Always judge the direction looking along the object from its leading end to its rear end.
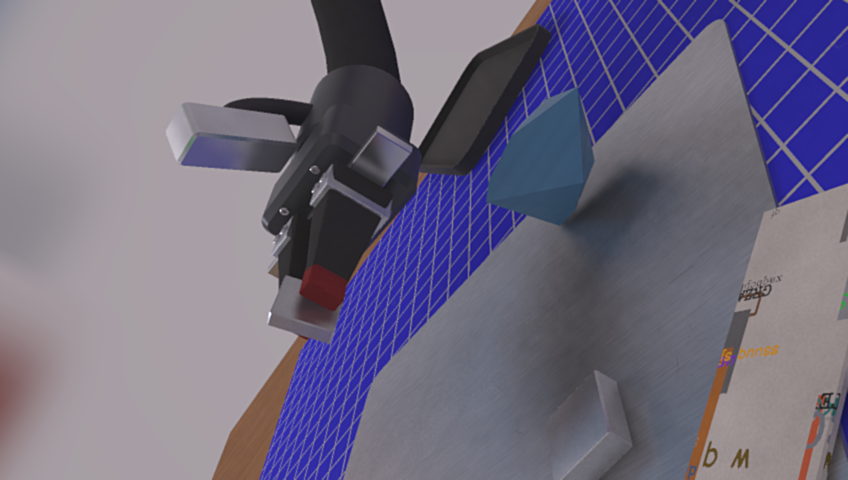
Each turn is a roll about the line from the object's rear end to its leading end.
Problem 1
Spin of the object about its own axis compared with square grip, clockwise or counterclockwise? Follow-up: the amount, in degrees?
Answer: 18° counterclockwise
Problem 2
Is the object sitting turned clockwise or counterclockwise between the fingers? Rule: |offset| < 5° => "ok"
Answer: Counterclockwise
